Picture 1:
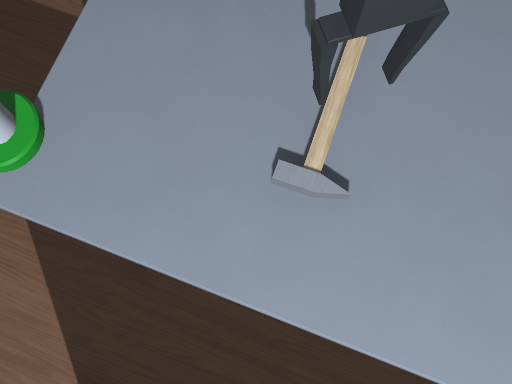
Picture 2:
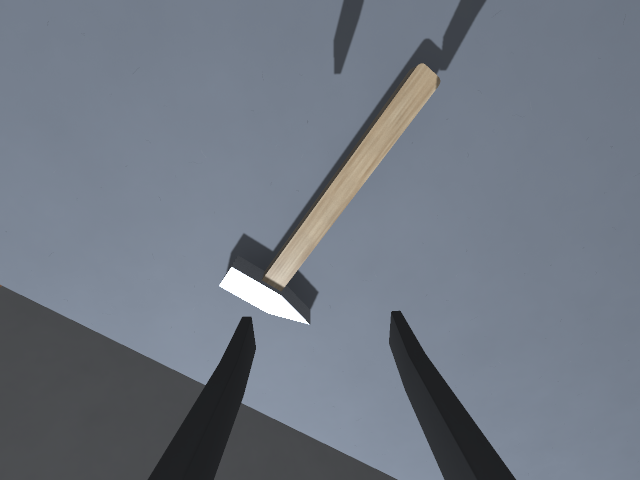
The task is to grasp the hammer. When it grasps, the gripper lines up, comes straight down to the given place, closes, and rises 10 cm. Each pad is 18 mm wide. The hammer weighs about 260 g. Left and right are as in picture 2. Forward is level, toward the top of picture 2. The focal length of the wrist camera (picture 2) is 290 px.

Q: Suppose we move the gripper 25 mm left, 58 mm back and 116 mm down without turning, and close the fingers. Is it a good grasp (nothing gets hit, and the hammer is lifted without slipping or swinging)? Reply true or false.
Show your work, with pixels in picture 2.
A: Open fingertips: (256, 299) and (324, 296)
Their height above the table: 5 mm
Way in: a finger hits the hammer at (251, 300).
Answer: false

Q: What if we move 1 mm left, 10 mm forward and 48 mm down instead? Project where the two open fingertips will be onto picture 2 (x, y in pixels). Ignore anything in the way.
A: (265, 265) and (369, 261)

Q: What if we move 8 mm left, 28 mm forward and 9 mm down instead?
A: (233, 268) and (372, 263)
